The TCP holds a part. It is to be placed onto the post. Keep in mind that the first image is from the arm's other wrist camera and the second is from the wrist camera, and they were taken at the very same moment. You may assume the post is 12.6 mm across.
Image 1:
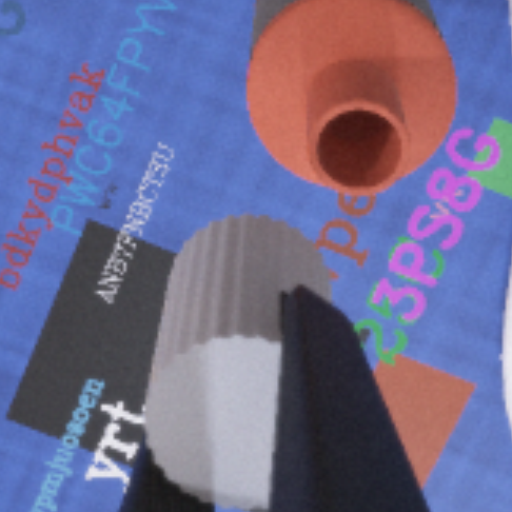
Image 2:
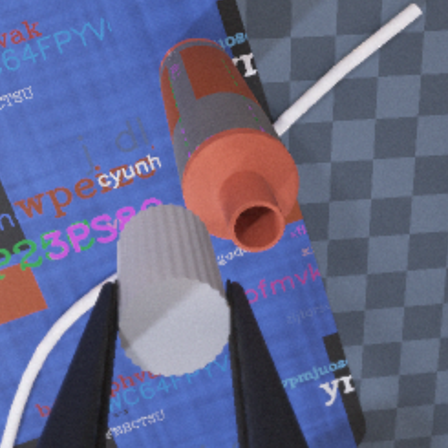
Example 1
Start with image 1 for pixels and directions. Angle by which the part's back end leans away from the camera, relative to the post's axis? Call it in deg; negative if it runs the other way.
0
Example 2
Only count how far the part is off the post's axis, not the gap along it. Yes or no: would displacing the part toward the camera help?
Yes
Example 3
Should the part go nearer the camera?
Yes
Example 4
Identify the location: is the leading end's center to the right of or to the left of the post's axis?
left
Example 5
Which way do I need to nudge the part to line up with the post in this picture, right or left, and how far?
Right, 13.4 mm
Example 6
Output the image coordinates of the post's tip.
(359, 149)
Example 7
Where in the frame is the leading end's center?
(250, 287)
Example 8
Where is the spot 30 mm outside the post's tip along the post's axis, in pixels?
(379, 299)
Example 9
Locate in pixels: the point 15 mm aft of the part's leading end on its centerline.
(245, 371)
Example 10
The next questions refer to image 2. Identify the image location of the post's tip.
(257, 227)
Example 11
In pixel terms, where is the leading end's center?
(164, 246)
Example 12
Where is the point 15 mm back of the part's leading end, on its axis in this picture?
(171, 296)
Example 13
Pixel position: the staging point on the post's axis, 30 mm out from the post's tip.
(298, 329)
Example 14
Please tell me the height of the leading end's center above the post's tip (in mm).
4.2
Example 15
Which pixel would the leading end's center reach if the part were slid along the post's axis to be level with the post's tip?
(162, 234)
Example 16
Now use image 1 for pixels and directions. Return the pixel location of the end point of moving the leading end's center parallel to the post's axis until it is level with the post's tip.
(251, 267)
